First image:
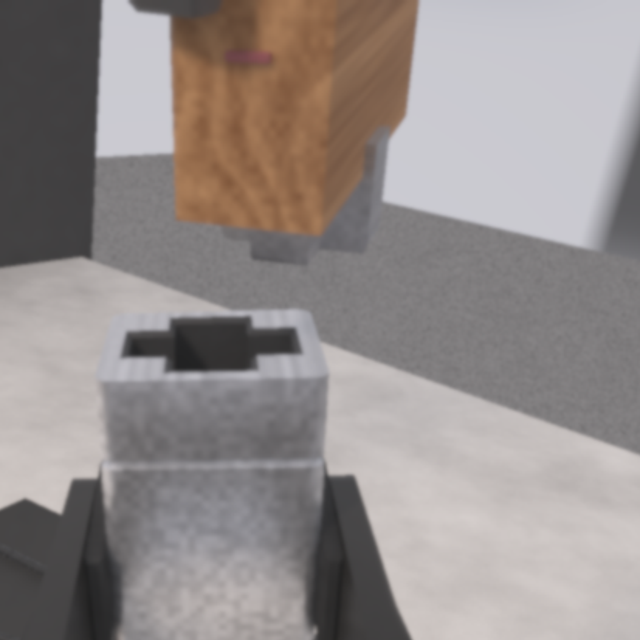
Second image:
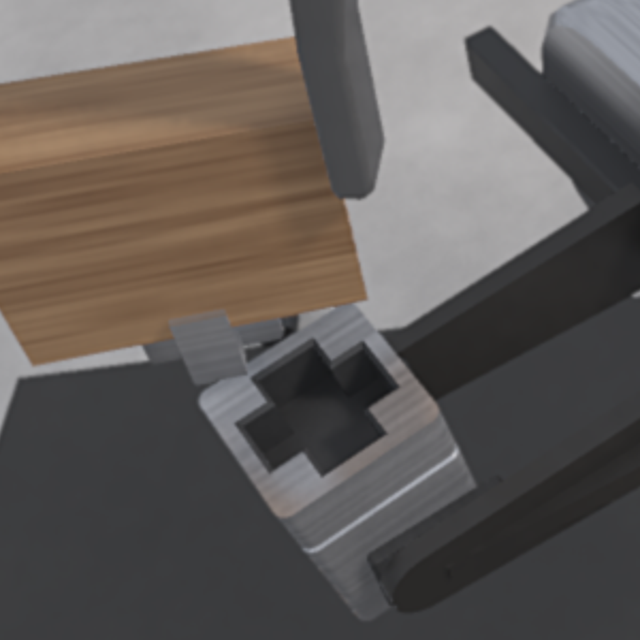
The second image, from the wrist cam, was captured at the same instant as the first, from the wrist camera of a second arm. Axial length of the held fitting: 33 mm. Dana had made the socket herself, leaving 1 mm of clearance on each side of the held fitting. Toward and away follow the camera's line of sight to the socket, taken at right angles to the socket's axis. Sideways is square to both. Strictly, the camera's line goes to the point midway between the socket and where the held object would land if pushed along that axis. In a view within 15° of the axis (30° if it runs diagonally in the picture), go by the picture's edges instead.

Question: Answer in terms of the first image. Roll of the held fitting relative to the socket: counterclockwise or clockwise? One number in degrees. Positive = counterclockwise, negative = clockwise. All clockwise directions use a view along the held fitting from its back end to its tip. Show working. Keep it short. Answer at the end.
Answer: Across its tip, its midline runs from [234, 229] to [369, 243]
Matched to the socket, that would run from [230, 238] to [370, 234]
So it's rolled about 20° clockwise
Final answer: -20
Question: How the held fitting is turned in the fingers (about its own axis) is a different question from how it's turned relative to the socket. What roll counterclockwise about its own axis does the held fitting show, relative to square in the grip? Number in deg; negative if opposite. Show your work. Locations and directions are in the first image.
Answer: Across its tip, its midline runs from [234, 229] to [369, 243]
Square in the fingers, that would run from [243, 221] to [360, 251]
So it's rolled about 18° counterclockwise
Final answer: +18
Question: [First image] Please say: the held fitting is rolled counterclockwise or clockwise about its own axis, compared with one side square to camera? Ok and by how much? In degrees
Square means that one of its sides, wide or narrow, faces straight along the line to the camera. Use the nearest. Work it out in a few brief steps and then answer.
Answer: Across its tip, its midline runs from [234, 229] to [369, 243]
Square to the camera, that would run from [230, 235] to [370, 236]
So it's rolled about 15° clockwise
Final answer: 15 deg clockwise
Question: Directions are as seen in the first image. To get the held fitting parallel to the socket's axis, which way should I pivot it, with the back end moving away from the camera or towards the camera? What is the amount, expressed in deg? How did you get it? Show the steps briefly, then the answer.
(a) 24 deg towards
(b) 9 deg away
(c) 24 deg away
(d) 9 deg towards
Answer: If it were straight, the held fitting would be seen about 78° from end-on
It's seen about 69° from end-on
Its back end leans 78 - 69 = 9° towards the camera, so its tip points away from the camera
Final answer: b
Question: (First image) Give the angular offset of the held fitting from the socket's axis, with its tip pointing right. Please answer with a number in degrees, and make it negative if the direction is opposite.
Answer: 0
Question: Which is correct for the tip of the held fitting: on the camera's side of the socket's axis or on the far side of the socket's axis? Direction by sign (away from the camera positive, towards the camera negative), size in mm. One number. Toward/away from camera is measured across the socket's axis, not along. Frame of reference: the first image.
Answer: +5.2
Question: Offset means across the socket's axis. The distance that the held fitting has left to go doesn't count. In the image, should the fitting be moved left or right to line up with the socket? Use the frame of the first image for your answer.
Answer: Left
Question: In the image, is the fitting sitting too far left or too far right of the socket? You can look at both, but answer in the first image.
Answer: Right
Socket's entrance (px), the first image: [210, 342]
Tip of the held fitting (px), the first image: [300, 236]
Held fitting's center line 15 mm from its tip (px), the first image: [308, 76]
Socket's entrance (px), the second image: [317, 405]
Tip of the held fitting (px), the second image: [216, 333]
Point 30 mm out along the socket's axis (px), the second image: [214, 245]
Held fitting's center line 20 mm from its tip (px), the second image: [165, 205]
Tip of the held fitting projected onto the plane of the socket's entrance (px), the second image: [247, 378]
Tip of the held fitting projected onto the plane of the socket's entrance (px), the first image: [296, 326]
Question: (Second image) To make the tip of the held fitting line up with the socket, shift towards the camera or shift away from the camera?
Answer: Towards
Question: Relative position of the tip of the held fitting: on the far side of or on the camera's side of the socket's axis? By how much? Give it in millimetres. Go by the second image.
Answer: 9.1 mm to the far side
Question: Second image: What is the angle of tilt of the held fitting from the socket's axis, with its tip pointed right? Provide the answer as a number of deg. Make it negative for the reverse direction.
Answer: -9
